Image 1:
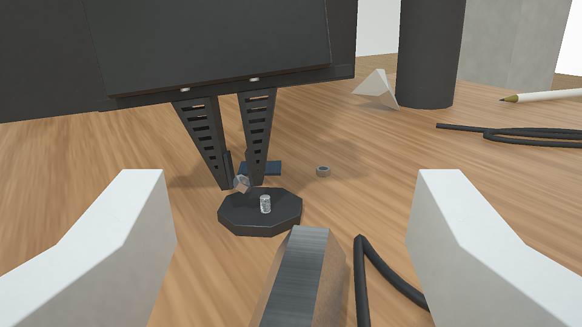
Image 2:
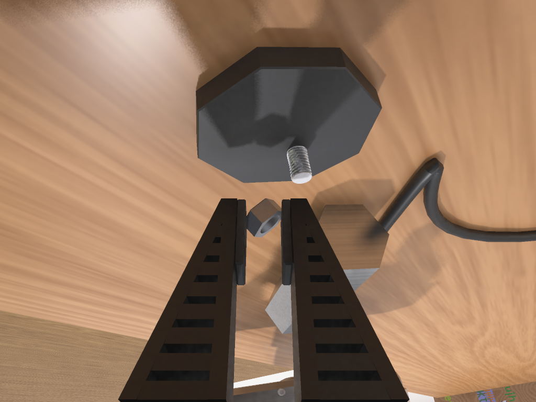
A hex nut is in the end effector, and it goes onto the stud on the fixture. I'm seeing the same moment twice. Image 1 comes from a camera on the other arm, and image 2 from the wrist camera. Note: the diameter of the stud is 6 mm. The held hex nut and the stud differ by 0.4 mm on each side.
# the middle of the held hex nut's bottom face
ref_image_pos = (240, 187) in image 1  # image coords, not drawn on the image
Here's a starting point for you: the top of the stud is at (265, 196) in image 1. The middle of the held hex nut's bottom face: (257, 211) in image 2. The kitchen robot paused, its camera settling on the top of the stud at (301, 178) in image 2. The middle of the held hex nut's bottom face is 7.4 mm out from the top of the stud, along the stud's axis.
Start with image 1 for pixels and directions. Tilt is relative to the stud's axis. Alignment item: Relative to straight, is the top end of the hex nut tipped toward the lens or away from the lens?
The top end is tipped 8° toward the lens.
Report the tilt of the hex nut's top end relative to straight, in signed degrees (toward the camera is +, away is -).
+8°
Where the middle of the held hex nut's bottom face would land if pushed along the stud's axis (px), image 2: (254, 188)
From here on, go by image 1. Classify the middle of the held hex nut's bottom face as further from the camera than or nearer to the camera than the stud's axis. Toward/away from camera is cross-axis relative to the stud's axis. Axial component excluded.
Nearer
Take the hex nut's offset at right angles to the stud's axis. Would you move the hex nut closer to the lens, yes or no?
No
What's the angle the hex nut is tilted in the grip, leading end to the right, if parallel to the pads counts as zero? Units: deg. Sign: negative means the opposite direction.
-41
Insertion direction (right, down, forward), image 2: [-0.12, -0.87, 0.48]
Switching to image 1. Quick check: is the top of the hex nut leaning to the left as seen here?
No.
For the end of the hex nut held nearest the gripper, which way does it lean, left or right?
right
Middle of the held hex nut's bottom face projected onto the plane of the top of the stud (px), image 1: (241, 199)
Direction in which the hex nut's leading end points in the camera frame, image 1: [-0.54, 0.75, 0.37]
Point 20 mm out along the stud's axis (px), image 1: (263, 164)
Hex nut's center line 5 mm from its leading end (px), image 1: (244, 180)
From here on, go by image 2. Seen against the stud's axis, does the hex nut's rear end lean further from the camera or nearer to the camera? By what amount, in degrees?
Further, 8°
